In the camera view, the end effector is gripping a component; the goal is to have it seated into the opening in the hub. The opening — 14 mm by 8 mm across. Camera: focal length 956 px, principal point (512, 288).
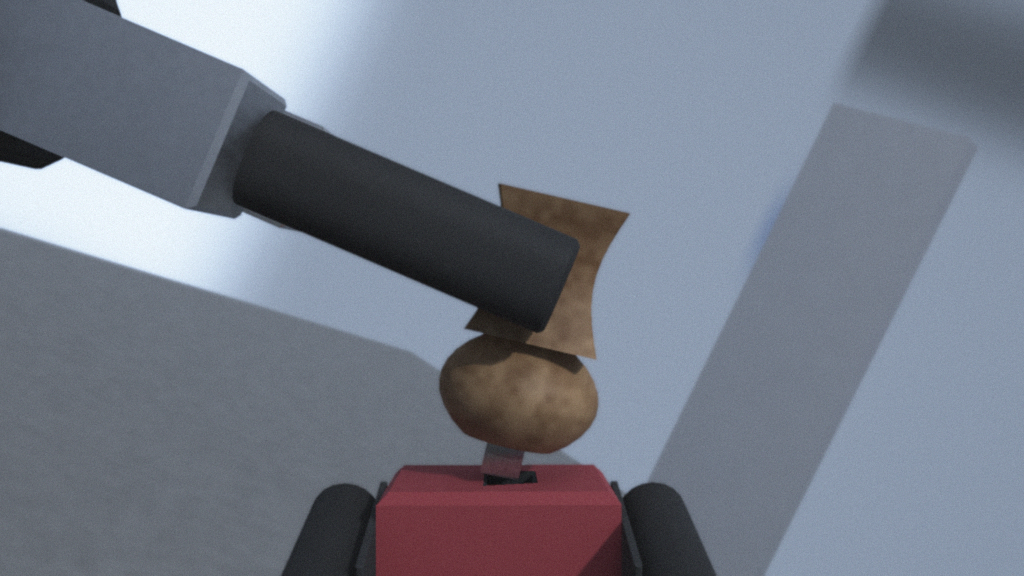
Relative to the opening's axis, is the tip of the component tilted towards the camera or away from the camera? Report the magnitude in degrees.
1.2° towards
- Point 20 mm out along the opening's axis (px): (510, 361)
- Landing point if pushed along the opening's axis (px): (500, 477)
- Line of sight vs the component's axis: 81.1°
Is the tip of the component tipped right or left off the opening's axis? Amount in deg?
13.2° left
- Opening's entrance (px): (510, 477)
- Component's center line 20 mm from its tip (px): (526, 358)
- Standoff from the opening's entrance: 0.0010 m
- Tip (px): (500, 472)
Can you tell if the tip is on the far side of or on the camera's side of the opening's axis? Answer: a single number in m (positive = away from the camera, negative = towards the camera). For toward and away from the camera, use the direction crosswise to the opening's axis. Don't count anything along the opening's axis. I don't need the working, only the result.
-0.0006
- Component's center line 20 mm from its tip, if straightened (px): (499, 355)
